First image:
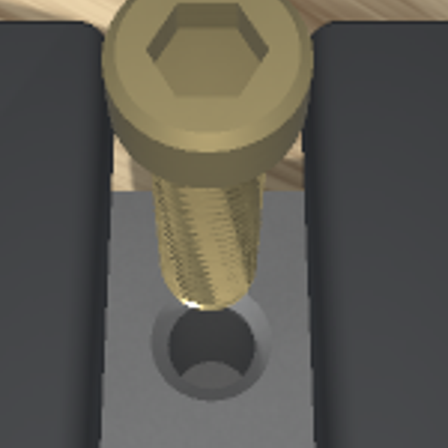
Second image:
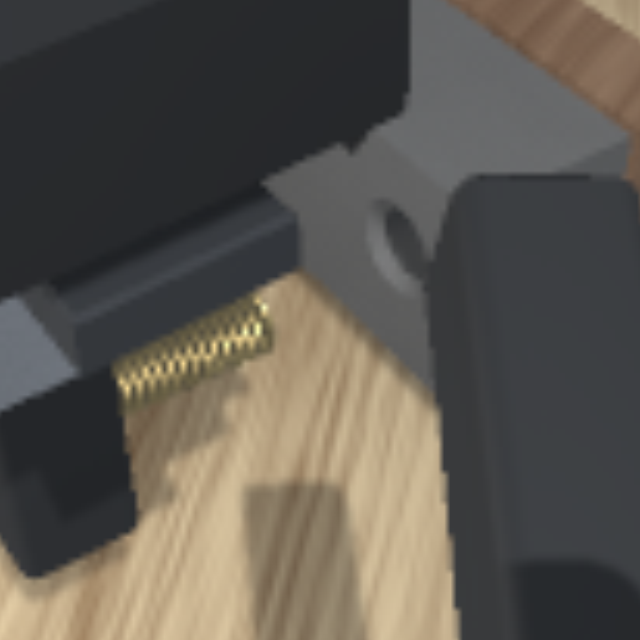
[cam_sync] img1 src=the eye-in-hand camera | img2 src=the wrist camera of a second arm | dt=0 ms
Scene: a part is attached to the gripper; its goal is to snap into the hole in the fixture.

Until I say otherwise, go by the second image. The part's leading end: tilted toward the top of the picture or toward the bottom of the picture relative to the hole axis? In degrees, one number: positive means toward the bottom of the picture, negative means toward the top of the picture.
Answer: 0
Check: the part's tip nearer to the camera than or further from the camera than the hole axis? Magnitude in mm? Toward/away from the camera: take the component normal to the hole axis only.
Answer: 0.5 mm further
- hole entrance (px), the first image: (211, 340)
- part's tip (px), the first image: (208, 265)
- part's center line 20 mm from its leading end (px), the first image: (208, 187)
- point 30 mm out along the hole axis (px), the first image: (211, 249)
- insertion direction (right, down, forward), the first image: [0.00, 0.48, 0.88]
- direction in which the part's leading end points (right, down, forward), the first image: [0.00, 0.48, 0.88]
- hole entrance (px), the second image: (396, 248)
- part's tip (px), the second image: (256, 317)
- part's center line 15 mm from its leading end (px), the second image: (156, 362)
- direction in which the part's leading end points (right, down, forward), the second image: [0.87, -0.35, 0.35]
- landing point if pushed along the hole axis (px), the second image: (397, 254)
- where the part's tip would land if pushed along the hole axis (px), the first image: (209, 333)
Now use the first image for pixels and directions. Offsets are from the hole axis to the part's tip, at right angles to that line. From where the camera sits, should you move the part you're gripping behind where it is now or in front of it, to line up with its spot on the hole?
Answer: In front
